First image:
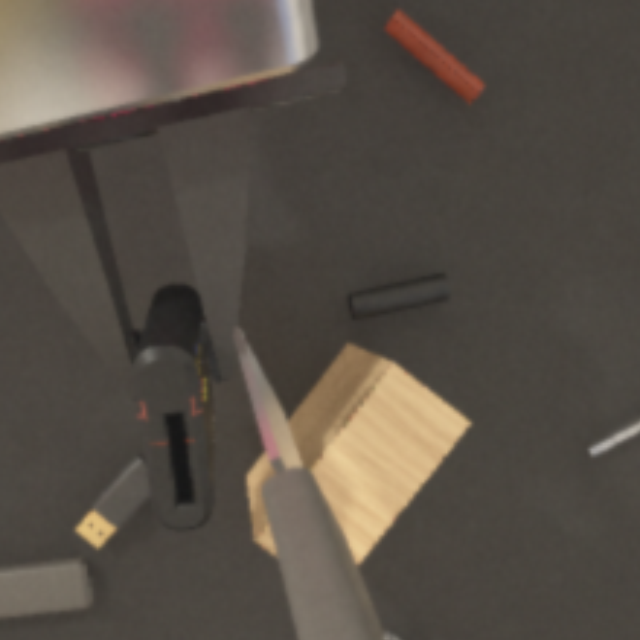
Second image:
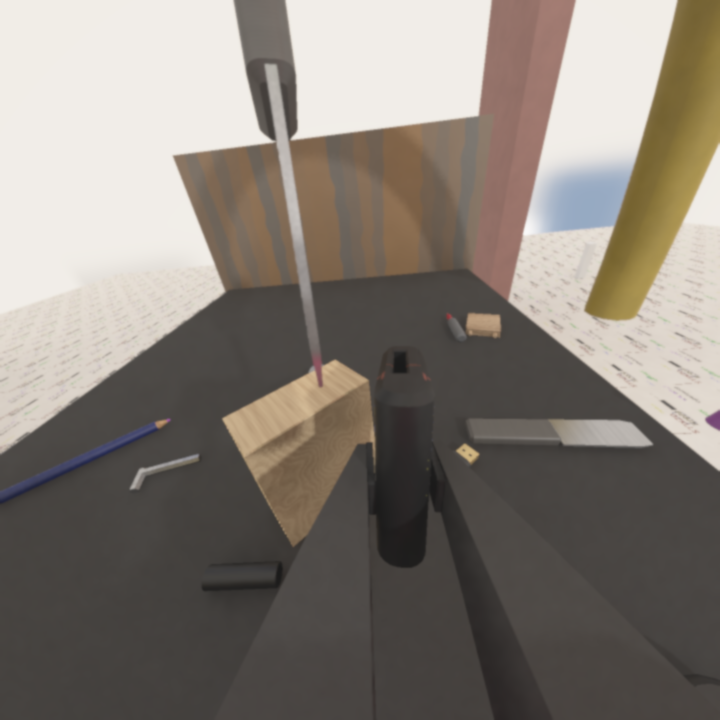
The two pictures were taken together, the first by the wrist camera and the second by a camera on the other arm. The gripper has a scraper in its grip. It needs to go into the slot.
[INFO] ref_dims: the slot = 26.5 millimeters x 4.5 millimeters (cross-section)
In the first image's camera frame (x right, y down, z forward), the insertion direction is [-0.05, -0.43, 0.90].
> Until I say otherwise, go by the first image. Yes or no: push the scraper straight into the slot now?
No. Swing the scraper's tail end 6° left and 4° to the near side, pivoting on its leading end. Turn it 21° clockwise, as seen from its tail end. Move the scraper 17.6 mm left and 29.0 mm to the far side. Then slide it straight in.
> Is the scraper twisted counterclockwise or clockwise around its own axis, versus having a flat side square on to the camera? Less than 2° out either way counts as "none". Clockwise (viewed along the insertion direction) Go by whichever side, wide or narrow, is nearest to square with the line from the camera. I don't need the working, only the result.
counterclockwise
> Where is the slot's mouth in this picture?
[180, 462]
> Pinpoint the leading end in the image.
[254, 361]
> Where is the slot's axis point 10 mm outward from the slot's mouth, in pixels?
[177, 482]
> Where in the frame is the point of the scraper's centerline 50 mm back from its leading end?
[294, 484]
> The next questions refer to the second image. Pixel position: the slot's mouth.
[399, 359]
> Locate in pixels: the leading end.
[318, 376]
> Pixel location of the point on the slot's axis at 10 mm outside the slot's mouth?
[400, 331]
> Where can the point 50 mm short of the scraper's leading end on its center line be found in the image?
[283, 157]
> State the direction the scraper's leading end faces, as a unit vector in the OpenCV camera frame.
[0.12, 0.97, 0.21]
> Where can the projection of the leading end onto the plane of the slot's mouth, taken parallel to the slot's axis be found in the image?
[319, 388]
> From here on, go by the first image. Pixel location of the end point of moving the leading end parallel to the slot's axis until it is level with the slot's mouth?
[254, 356]
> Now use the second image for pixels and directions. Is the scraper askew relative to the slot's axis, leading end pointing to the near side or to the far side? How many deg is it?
near side, 5°
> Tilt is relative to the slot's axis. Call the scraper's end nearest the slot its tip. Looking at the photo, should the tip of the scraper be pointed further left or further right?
It should be pointed further left.
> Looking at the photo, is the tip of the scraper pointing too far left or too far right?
It's pointing too far right.
